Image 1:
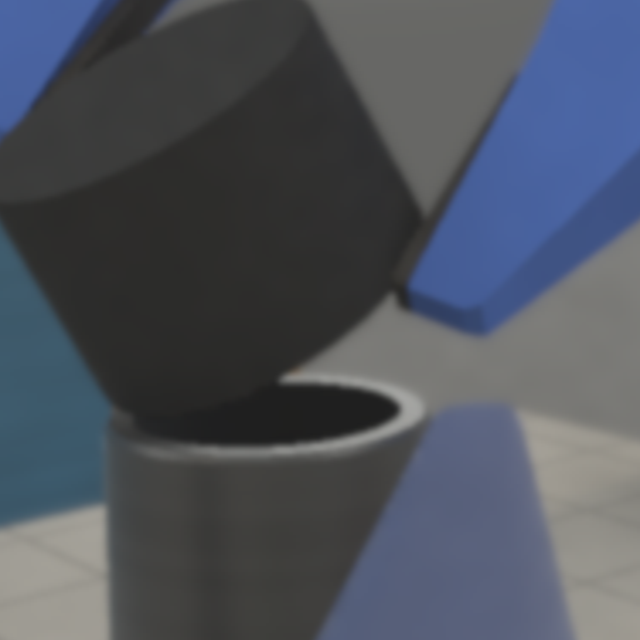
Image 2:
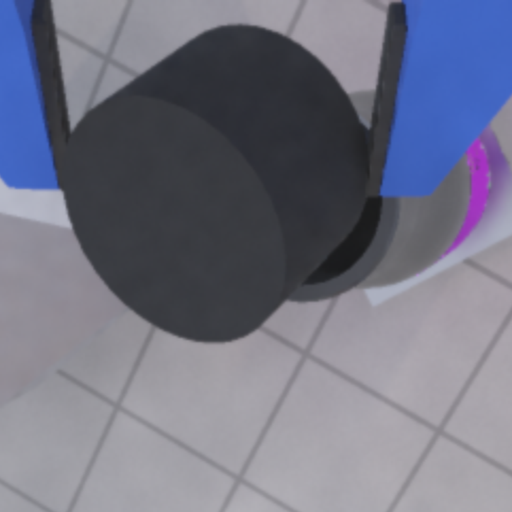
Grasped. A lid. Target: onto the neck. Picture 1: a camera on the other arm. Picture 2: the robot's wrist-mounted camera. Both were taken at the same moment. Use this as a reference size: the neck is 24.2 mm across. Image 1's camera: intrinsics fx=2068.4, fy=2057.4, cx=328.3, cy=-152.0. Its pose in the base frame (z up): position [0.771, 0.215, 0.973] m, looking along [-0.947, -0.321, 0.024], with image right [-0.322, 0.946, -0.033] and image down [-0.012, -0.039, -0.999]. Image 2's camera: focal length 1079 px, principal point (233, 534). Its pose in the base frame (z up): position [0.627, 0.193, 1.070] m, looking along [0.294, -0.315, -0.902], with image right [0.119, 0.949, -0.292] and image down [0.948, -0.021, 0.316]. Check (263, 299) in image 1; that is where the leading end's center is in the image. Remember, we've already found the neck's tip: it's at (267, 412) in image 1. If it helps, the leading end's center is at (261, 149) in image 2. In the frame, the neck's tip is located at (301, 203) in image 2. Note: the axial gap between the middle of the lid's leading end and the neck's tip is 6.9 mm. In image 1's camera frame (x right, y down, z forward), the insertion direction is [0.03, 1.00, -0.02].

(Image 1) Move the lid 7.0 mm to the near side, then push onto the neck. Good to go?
No. Tilt the lid's back end 26° right and 15° to the far side, pivoting on its leading end. Then make that move, and guide it straight on.
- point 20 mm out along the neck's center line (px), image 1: (258, 140)
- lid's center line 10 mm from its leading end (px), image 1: (202, 193)
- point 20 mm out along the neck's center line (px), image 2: (257, 210)
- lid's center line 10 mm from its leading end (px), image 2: (216, 188)
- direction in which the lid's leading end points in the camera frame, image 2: [0.52, -0.64, 0.57]
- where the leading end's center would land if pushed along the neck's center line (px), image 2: (276, 149)
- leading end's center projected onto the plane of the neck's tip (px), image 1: (266, 389)
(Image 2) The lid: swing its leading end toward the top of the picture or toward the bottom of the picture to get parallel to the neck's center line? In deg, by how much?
24° down
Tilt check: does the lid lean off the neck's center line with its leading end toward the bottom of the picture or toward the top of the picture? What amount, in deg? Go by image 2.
24° up
